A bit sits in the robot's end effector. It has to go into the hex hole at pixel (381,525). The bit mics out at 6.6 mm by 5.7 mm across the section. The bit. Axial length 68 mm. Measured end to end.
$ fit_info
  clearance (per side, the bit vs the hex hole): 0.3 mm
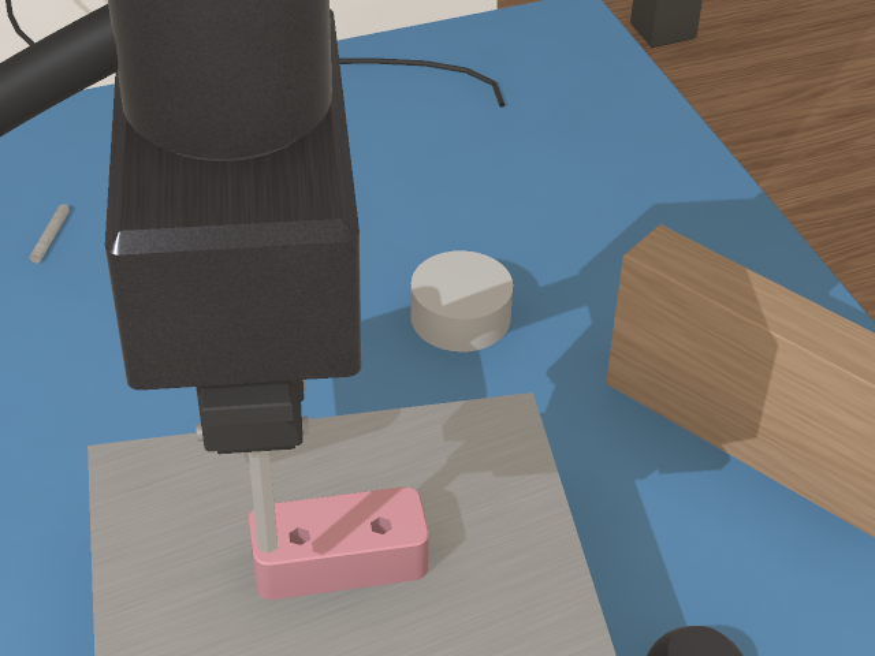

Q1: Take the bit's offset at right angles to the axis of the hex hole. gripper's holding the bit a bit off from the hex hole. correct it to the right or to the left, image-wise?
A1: to the right
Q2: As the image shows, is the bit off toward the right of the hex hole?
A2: No
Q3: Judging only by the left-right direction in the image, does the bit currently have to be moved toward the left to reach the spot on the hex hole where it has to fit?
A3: No
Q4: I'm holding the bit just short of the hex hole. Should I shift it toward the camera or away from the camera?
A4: I should shift it away from the camera.
